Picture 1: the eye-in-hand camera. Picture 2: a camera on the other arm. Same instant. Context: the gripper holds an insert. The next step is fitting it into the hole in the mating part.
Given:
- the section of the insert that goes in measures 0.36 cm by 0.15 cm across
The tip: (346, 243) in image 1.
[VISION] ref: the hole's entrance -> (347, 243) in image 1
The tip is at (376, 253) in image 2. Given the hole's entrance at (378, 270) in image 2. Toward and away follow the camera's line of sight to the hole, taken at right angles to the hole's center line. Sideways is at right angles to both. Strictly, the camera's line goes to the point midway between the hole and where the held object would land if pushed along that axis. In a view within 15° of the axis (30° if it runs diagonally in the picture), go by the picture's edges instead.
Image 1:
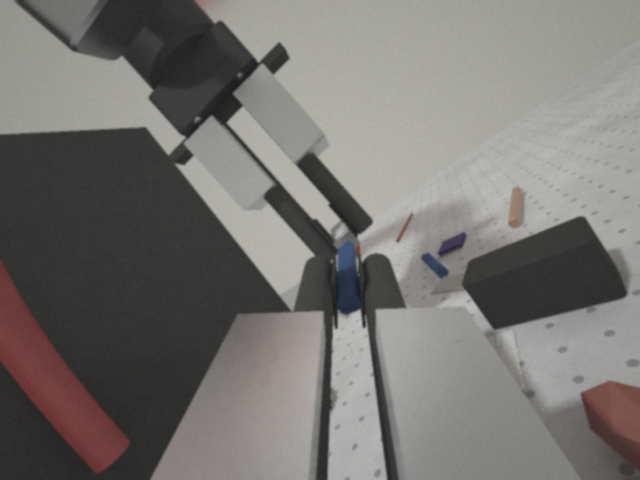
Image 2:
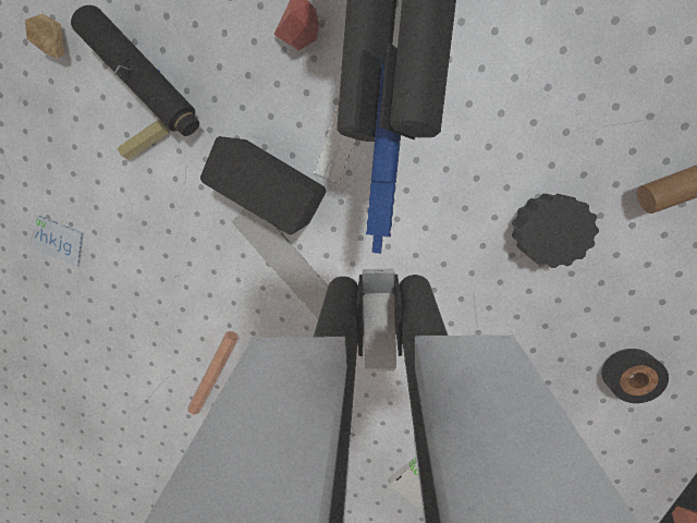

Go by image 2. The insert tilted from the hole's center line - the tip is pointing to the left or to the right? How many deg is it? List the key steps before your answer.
Tip at (376, 253)
30 mm back along its center line: (384, 168)
If it were straight, that would be at (374, 168)
The difference has a component of 10.3 px to the right
At about 2.84 px/mm, that's 10.3 / 2.84 = 3.6 mm
Its tail end leans asin(3.6 / 30) = 7° that way, so its tip points to the left
So: left, 7 degrees
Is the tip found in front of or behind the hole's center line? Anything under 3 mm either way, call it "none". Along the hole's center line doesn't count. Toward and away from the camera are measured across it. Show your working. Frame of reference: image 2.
Image 2: tip at (376, 253), hole at (378, 270)
Image 1: tip at (346, 243), hole at (347, 243)
Let g be the gap along the axis, d the offset away from image 2's camera, and s the offset to the right in image 2
s ≈ -0.5 mm
In image 2 it looks 6.5 mm out along the axis: 0.99 g + 0.16 d = 6.5
In image 1 it looks -0.4 mm out along the axis: 0.28 g + 0.9 d + 0.34 s = -0.4
Solving: g = 7.0 mm, d = -2.4 mm
So: none
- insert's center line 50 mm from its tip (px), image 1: (348, 286)
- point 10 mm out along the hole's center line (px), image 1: (349, 248)
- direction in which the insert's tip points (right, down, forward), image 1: [0.04, -0.34, 0.94]
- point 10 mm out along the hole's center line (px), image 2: (377, 244)
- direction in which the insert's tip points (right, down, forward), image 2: [-0.09, 0.99, 0.15]
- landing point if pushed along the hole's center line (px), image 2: (376, 271)
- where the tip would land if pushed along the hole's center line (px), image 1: (344, 240)
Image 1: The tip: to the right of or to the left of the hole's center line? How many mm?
left, 0.4 mm
